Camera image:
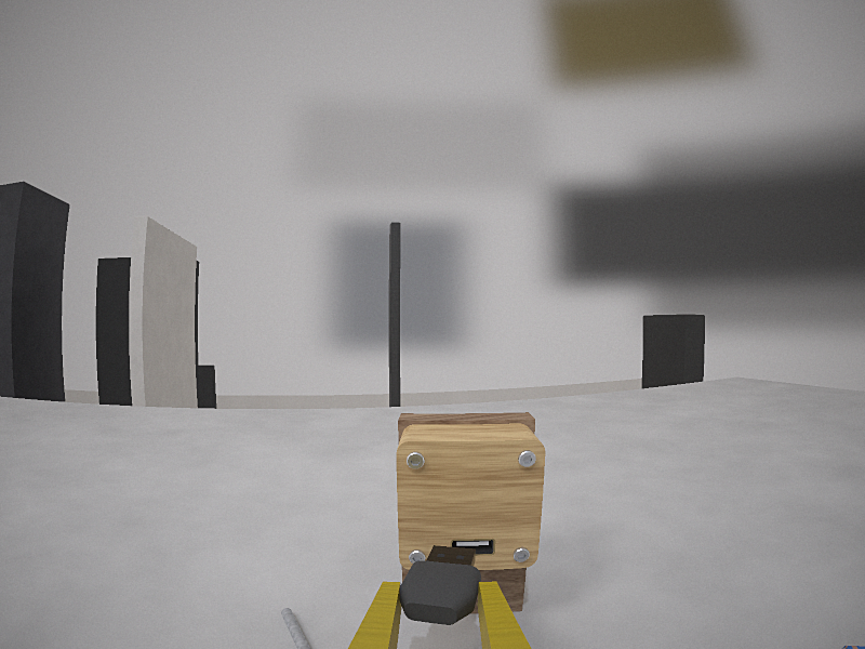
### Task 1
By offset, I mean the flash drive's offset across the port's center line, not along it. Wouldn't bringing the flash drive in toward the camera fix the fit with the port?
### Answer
No
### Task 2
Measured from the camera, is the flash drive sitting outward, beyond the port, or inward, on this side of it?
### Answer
Inward
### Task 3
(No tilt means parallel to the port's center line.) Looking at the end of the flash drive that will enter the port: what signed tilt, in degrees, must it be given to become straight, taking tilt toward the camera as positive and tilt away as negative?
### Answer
2°
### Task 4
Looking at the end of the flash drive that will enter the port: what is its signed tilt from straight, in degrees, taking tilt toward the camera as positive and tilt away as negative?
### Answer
-2°
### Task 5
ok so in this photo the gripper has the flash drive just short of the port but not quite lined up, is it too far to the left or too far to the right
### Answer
too far to the left
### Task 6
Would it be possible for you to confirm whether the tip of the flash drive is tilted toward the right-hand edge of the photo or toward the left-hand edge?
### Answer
It is tilted toward the right-hand edge.
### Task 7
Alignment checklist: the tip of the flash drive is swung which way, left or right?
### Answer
right
